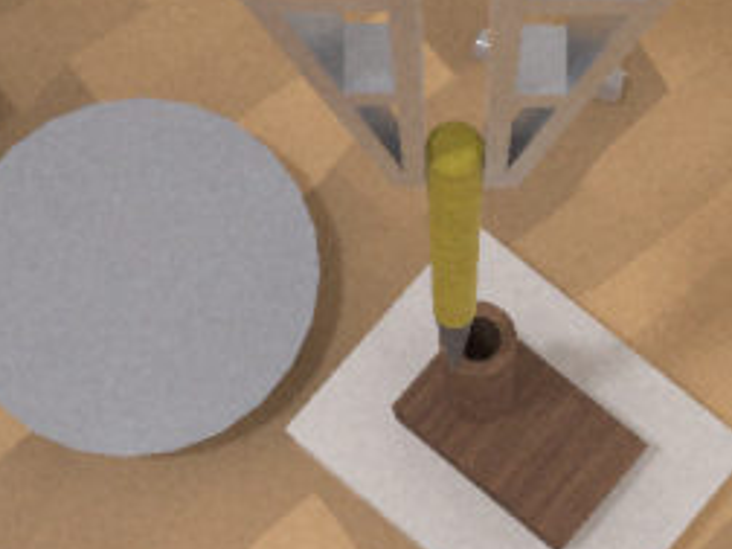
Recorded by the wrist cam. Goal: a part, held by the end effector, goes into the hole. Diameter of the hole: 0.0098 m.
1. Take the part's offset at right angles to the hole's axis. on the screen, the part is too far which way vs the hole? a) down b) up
a

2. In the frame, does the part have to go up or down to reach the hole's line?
It has to go up in the frame.

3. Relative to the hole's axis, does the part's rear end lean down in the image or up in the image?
Up

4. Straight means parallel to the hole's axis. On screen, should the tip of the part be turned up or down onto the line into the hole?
up

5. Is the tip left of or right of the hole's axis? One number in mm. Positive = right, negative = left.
-5

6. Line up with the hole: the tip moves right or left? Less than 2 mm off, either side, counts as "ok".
Right

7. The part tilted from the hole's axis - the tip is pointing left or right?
Left

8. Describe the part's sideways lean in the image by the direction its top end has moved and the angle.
Right, 2°

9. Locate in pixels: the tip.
(454,367)

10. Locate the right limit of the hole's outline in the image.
(501,338)

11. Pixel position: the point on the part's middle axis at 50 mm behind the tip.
(454,281)

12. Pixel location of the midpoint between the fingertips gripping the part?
(454,171)

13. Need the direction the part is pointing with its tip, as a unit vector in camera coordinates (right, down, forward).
[-0.02, 0.21, 0.98]

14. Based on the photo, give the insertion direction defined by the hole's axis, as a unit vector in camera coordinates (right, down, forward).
[0.01, 0.15, 0.99]

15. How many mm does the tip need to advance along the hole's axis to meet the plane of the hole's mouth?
Hard to tell from nearly end-on: probably 0 to 8 mm. A look from the side would help.

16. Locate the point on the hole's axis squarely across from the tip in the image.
(477,338)

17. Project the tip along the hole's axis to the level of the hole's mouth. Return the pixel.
(454,368)
